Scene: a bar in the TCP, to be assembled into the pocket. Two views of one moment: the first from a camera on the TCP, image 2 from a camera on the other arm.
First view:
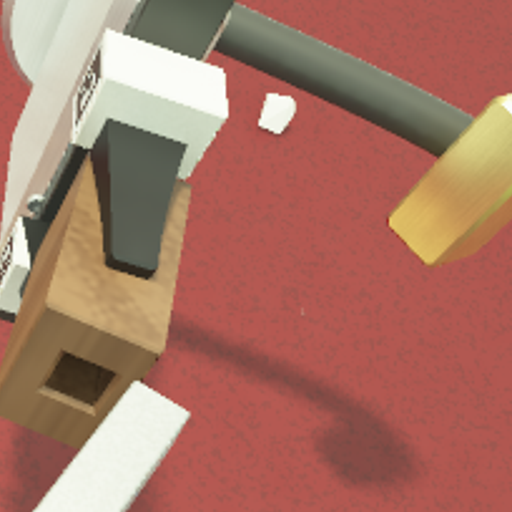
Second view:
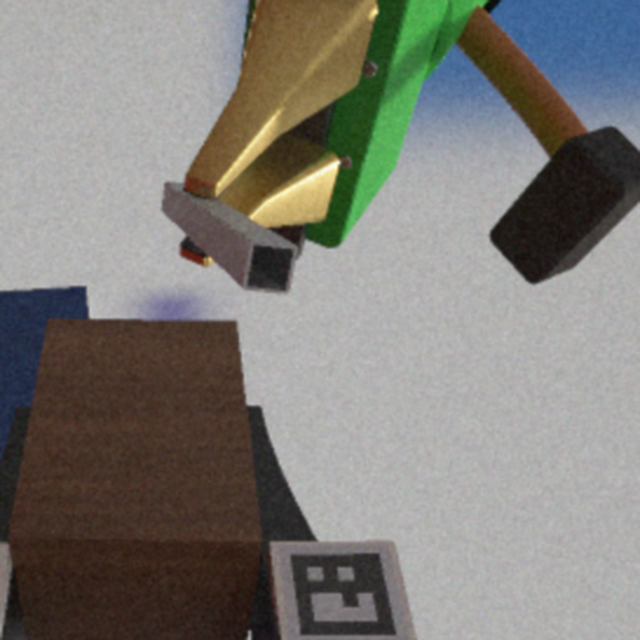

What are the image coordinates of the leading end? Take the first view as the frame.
(152, 414)
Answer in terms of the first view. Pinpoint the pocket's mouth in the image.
(78, 383)
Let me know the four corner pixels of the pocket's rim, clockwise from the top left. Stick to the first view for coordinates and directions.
(63, 355), (116, 377), (92, 410), (42, 389)
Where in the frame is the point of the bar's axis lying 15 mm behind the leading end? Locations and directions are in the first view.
(106, 478)
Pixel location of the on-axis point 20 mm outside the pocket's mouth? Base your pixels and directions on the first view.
(59, 461)
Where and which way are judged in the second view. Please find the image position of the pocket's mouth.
(150, 364)
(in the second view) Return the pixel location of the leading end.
(270, 268)
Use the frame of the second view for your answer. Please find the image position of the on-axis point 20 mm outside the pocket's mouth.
(151, 306)
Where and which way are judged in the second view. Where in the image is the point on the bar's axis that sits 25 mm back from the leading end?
(242, 247)
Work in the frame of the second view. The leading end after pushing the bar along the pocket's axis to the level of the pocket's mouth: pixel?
(282, 335)
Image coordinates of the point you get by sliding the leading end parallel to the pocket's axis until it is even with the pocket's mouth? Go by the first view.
(169, 315)
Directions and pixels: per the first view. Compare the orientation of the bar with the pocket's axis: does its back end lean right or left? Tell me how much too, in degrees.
left, 20°
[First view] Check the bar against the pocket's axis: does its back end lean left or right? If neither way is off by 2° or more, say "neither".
left
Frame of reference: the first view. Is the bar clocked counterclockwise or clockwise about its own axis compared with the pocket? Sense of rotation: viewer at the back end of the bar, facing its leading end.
counterclockwise
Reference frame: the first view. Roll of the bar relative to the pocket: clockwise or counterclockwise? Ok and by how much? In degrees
counterclockwise, 8°
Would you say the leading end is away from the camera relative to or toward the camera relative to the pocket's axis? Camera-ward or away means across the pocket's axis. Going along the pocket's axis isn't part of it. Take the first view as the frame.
toward
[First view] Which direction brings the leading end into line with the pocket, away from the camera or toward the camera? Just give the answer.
away
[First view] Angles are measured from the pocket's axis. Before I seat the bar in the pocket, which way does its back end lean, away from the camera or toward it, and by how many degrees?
Away from the camera, by 2 degrees.
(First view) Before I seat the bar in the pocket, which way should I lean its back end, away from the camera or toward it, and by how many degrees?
Toward the camera, by 2 degrees.
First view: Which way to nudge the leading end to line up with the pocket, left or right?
left
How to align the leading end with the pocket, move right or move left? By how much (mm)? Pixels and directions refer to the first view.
left, 14 mm
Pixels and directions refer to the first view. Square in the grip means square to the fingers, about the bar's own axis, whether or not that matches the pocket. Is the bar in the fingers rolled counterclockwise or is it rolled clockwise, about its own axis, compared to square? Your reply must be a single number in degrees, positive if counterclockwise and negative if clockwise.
+11
